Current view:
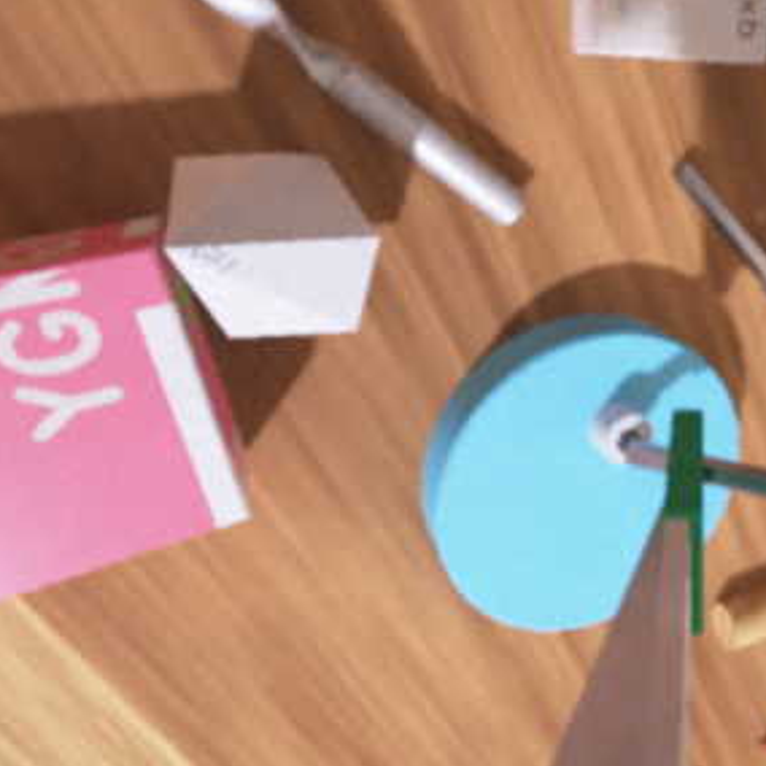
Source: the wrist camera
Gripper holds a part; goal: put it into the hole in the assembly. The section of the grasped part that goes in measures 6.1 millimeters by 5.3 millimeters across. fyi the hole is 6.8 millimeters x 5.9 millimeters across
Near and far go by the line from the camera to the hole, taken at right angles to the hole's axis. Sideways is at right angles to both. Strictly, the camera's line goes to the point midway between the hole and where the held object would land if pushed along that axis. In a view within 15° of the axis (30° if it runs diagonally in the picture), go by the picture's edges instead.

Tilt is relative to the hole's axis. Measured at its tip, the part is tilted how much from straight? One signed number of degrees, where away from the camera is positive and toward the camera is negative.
-22°
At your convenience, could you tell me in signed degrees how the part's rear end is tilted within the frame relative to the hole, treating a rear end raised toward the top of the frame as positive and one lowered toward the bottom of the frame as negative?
+27°
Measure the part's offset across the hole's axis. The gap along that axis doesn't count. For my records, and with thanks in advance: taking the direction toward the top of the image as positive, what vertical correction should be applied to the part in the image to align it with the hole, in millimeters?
+2 mm
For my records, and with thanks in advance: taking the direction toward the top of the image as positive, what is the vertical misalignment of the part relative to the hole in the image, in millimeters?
-2 mm
